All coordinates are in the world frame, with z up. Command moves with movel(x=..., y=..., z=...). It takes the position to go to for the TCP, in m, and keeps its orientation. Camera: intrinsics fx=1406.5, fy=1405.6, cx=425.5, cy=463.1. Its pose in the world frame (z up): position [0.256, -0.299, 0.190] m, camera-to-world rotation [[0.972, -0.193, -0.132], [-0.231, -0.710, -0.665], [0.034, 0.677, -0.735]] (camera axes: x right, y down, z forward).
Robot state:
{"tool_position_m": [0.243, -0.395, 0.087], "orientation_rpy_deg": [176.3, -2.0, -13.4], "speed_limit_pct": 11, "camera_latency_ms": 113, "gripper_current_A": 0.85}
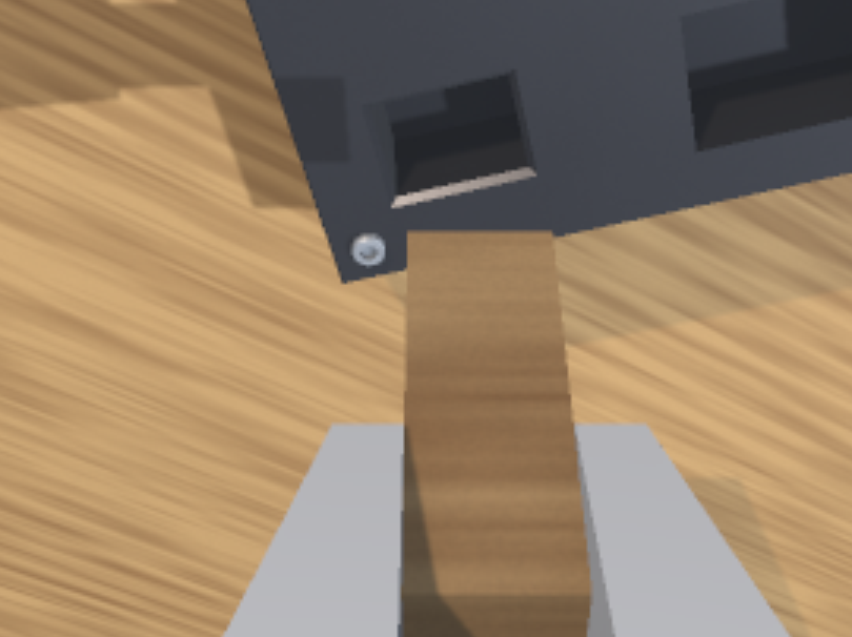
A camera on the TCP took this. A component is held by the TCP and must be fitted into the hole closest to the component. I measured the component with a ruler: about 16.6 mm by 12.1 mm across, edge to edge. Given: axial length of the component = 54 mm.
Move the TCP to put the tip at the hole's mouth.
movel(x=0.241, y=-0.396, z=0.053)
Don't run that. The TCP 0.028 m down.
movel(x=0.243, y=-0.395, z=0.059)
